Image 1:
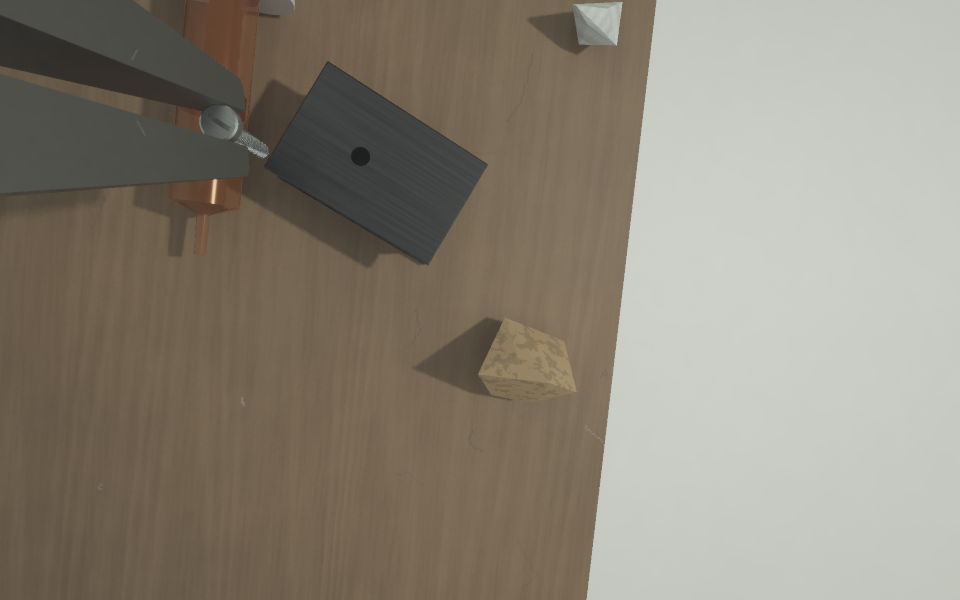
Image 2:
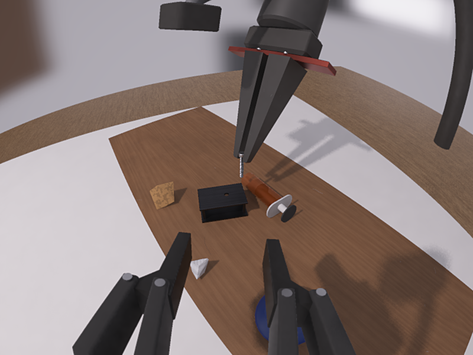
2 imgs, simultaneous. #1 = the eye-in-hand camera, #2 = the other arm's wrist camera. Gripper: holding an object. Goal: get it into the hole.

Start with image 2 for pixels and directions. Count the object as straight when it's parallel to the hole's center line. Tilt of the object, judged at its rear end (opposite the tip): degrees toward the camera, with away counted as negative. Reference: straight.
-2°

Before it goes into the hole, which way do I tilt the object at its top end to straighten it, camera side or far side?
Camera side

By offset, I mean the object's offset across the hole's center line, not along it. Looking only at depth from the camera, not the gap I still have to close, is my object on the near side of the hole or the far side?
It's on the far side.

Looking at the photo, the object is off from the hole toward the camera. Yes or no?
No

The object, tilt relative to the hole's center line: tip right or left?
left

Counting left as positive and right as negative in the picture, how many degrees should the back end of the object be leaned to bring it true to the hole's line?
2°
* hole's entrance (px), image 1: (360, 156)
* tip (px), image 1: (261, 150)
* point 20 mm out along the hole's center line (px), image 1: (356, 142)
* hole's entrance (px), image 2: (226, 194)
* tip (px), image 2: (241, 176)
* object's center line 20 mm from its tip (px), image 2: (241, 162)
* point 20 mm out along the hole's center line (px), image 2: (225, 180)
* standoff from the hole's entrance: 11 mm
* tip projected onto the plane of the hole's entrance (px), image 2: (241, 184)
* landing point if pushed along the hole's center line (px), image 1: (270, 158)
